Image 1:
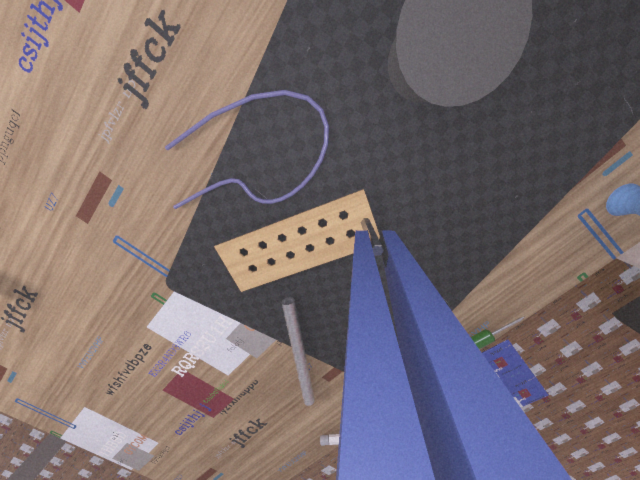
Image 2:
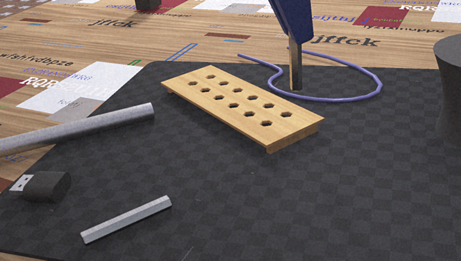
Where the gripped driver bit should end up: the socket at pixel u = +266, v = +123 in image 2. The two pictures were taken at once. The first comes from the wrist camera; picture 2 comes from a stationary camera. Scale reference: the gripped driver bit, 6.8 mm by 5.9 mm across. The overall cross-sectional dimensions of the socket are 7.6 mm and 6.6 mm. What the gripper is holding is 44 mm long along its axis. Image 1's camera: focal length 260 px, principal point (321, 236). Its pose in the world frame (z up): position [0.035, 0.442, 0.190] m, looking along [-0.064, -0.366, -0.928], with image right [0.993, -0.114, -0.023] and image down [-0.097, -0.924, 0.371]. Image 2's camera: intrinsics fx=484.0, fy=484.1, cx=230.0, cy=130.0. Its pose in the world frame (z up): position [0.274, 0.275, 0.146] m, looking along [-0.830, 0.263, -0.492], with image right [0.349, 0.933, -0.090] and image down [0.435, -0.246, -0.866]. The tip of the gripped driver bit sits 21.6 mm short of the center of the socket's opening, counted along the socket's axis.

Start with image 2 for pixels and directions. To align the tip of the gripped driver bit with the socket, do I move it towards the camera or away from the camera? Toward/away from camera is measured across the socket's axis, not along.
Away
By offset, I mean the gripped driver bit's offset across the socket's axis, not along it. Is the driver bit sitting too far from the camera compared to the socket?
No
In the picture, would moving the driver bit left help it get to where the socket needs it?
Yes
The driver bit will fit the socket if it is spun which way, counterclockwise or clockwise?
counterclockwise
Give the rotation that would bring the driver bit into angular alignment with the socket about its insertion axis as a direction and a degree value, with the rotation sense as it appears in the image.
anticlockwise 22 deg
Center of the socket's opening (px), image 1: (350, 234)
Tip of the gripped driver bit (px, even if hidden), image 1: (365, 222)
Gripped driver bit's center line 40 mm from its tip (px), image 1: (376, 248)
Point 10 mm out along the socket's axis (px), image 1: (351, 239)
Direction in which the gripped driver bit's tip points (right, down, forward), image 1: [0.02, -0.37, 0.93]
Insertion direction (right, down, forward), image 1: [0.02, -0.37, 0.93]
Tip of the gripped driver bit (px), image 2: (296, 89)
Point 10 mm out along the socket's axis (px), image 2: (265, 107)
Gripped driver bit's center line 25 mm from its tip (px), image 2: (295, 46)
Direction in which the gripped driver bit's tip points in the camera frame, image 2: [0.09, 0.87, 0.49]
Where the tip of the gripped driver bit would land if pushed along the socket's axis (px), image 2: (297, 123)
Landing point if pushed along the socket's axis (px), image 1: (361, 212)
